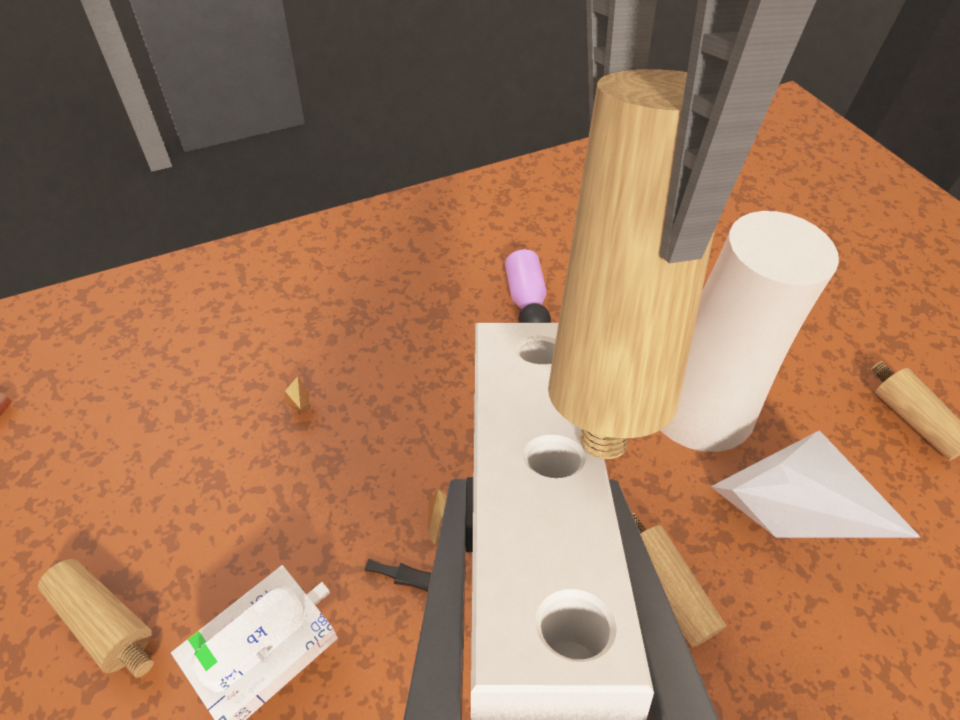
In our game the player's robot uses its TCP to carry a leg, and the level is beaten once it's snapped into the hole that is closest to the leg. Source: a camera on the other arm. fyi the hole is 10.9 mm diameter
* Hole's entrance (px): [554, 455]
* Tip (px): [603, 442]
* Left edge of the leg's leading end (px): [580, 439]
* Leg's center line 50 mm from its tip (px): [644, 221]
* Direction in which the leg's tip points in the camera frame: [-0.02, 0.79, 0.61]
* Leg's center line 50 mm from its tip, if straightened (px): [636, 216]
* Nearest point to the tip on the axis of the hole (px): [554, 453]
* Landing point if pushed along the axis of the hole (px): [602, 444]
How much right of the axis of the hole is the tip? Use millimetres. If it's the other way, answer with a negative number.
9.5
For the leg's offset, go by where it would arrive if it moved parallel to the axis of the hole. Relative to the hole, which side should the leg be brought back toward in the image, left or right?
Left
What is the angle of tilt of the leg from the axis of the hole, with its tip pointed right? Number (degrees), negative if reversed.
-1
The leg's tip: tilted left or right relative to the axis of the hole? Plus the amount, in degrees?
Left, 1°
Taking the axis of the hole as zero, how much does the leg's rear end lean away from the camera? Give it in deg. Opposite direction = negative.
-2
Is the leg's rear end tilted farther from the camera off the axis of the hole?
No
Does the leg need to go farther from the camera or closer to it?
Closer to the camera, by 5.3 mm.
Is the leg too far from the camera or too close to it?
Too far from the camera, by 5.3 mm.
